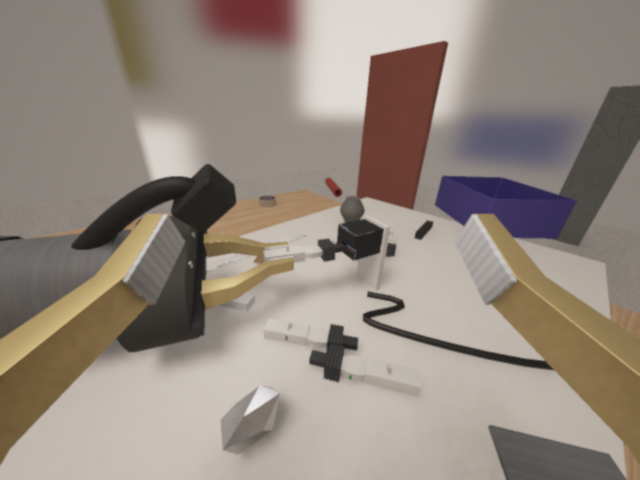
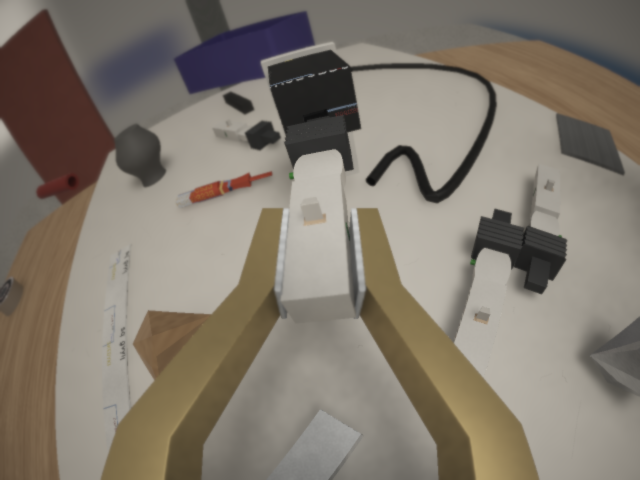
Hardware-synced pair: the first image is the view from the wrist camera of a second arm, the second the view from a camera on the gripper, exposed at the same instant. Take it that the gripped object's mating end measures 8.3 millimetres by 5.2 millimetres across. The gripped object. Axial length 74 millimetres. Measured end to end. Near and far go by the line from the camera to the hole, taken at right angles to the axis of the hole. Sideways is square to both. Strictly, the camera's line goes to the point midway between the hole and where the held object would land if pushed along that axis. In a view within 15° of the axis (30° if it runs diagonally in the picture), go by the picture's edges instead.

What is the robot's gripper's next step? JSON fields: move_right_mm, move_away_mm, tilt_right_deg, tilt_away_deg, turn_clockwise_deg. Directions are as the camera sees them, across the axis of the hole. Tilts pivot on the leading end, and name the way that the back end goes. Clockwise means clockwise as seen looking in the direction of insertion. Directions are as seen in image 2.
{"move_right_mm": -0.5, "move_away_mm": -1.6, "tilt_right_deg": 10, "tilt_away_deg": 1, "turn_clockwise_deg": 0}

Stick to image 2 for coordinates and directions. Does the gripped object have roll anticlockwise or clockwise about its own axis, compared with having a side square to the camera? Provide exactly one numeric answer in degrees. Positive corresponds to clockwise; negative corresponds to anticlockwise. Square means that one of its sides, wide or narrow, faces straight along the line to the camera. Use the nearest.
-13

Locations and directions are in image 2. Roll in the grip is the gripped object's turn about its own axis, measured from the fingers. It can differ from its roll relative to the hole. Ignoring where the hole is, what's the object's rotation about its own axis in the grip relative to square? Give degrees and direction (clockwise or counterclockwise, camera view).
13° counterclockwise

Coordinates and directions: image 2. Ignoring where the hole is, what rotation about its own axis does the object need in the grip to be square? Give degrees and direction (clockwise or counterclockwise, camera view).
13° clockwise
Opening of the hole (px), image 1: [344, 245]
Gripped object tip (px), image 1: [343, 247]
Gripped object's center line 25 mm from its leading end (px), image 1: [318, 250]
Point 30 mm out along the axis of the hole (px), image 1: [316, 252]
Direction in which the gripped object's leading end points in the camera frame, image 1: [0.94, -0.12, 0.31]
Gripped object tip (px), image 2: [319, 123]
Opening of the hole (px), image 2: [316, 119]
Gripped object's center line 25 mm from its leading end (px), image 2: [319, 161]
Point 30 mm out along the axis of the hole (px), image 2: [333, 160]
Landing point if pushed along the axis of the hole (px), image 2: [319, 122]
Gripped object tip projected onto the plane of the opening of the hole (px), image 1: [344, 247]

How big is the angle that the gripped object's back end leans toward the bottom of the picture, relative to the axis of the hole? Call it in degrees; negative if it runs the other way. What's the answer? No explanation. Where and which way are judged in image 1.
-5

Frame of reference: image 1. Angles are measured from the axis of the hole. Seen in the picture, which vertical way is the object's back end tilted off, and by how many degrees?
Up, 5°
